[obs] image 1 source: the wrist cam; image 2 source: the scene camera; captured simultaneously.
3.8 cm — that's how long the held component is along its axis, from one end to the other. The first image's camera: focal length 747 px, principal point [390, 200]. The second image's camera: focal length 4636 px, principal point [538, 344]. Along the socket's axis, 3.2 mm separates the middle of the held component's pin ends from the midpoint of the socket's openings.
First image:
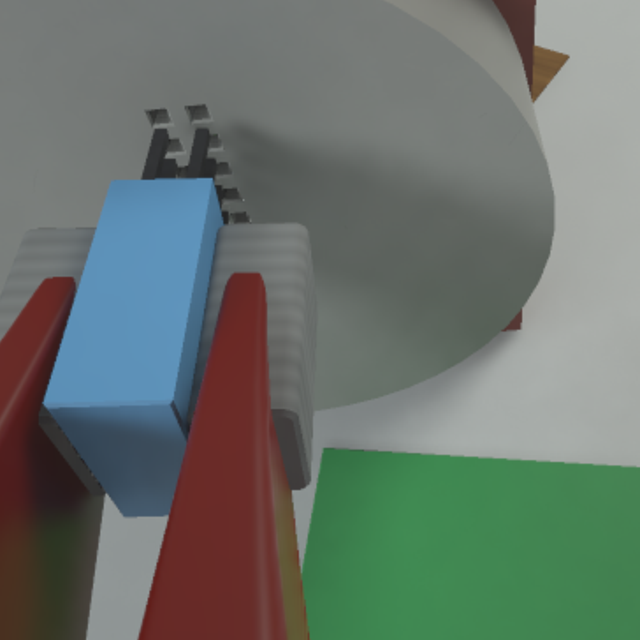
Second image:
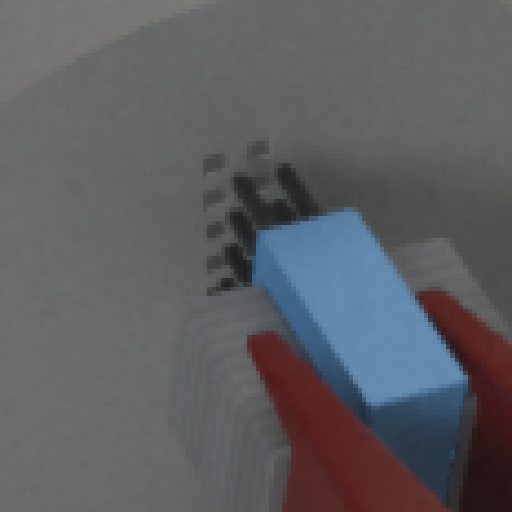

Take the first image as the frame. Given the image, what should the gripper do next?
Turn the held component 6 degrees anticlockwise, as seen from its rear end. Then push it straight in.
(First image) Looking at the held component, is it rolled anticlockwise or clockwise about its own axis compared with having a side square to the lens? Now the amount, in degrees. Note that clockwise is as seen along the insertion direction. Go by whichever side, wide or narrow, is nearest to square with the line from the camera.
Anticlockwise, 18 degrees
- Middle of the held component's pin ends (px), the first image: [198, 189]
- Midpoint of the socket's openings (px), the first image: [202, 172]
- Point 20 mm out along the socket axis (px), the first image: [179, 292]
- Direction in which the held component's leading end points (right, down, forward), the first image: [-0.03, -0.74, 0.68]
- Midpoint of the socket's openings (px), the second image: [240, 223]
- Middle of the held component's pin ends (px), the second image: [250, 243]
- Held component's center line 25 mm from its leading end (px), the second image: [350, 399]
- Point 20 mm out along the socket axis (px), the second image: [318, 346]
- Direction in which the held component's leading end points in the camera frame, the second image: [-0.45, -0.66, 0.59]
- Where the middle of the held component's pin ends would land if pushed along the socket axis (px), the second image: [238, 224]
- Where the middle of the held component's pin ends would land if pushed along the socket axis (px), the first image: [201, 172]
